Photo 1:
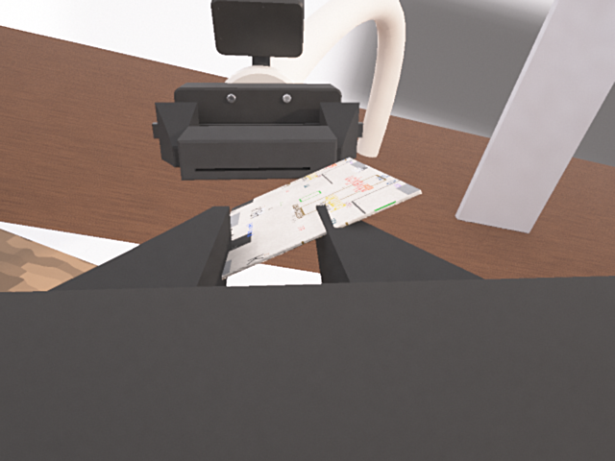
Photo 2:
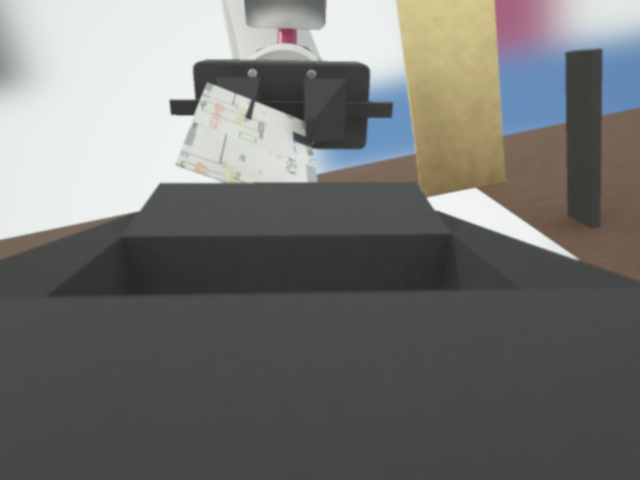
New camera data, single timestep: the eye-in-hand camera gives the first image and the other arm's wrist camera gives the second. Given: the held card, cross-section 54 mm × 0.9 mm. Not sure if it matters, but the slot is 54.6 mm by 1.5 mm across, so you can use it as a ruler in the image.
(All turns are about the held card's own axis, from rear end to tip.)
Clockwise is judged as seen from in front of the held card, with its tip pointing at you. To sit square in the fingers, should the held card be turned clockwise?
no
